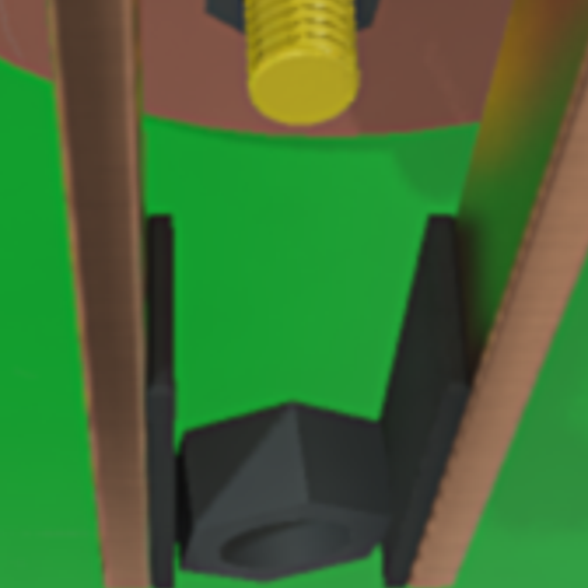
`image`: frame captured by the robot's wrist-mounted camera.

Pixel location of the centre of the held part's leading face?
[271, 447]

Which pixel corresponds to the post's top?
[303, 90]

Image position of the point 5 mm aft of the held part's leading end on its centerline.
[279, 504]

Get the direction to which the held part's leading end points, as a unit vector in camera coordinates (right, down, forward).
[-0.12, -0.94, 0.33]

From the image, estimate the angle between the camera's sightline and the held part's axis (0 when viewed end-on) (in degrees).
67°

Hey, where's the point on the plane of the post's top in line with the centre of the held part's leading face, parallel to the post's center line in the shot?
[258, 115]

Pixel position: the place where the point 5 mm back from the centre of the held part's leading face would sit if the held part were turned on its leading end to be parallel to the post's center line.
[273, 502]

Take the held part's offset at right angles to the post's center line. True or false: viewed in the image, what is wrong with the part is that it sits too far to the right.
False

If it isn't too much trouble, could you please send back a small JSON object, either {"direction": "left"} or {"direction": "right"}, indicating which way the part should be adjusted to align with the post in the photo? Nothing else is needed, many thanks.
{"direction": "right"}

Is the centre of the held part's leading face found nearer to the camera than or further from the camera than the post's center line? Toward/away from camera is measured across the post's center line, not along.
further

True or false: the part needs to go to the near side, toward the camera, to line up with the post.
True

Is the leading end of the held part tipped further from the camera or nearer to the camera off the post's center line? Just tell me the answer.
nearer

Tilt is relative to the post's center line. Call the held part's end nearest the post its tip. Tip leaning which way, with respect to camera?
Toward the camera.

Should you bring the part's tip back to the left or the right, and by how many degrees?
The right, 5°

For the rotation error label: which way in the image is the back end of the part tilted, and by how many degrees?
Right, 5°
